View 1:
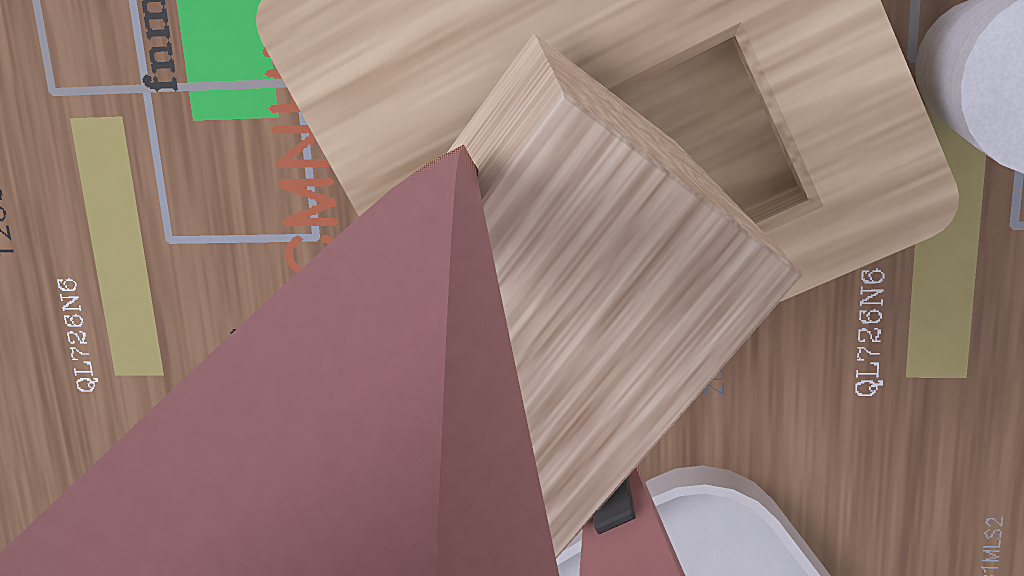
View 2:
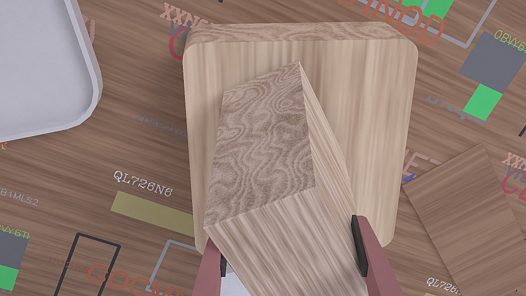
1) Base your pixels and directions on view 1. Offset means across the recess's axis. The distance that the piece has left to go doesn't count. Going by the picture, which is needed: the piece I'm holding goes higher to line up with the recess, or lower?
higher
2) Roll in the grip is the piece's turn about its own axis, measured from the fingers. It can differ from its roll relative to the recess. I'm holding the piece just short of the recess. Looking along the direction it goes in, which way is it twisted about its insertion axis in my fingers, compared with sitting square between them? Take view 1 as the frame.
Counterclockwise
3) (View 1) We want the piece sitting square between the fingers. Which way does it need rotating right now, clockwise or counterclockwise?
It needs rotating clockwise, by 25.6°.
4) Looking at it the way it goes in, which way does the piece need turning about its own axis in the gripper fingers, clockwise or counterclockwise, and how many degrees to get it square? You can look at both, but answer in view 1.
25.6° clockwise
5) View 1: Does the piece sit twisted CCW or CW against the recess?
It sits twisted 25.9° CCW.
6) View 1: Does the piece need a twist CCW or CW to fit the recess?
It needs a 25.9° twist CW.
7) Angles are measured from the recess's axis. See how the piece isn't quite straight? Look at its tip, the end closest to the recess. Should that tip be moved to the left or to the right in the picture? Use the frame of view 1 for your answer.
Right
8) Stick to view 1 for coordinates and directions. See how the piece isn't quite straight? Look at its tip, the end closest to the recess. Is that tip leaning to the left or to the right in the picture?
Left
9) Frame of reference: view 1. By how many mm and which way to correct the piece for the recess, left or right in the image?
24.5 mm right
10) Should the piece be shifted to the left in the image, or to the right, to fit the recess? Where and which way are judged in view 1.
It should be shifted to the right.
